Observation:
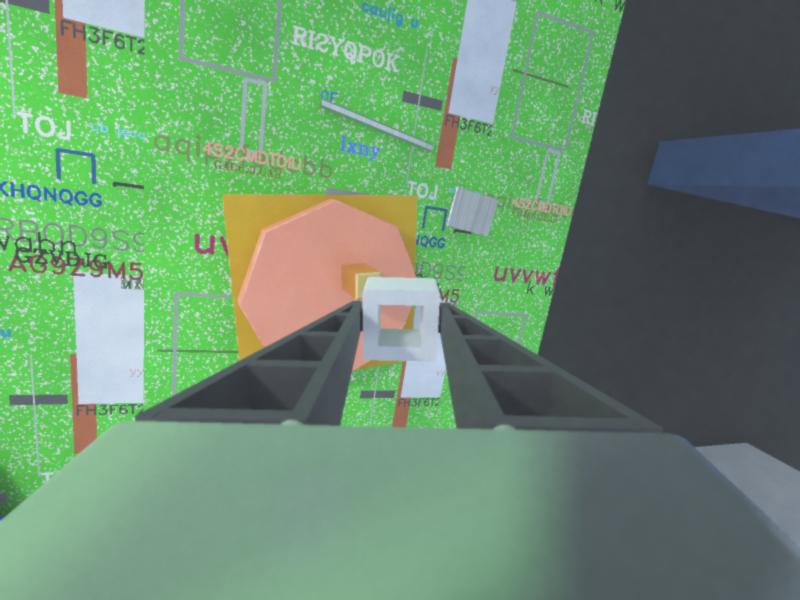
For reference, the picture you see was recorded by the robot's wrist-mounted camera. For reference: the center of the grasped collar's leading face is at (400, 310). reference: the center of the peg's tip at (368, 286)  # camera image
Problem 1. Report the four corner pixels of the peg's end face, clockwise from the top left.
(357, 275), (379, 274), (379, 295), (358, 298)

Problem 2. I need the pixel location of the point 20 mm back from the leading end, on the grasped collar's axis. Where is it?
(400, 326)

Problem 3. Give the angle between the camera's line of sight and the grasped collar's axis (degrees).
18.5 degrees

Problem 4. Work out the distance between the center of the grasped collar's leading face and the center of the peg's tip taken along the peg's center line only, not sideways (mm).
67.9 mm

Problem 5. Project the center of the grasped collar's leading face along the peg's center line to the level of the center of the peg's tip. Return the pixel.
(351, 277)

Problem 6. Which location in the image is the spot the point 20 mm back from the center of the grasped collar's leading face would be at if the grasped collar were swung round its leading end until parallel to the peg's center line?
(422, 324)

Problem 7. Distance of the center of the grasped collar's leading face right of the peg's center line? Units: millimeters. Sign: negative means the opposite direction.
-10.6

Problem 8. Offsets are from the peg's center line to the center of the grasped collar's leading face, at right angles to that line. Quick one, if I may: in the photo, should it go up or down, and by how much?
Down, 6.6 mm

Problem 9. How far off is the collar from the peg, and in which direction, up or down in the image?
6.6 mm up

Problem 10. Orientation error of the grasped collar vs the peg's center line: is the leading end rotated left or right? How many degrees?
right, 25.5 degrees

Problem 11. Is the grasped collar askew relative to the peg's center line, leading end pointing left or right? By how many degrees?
right, 25.5 degrees
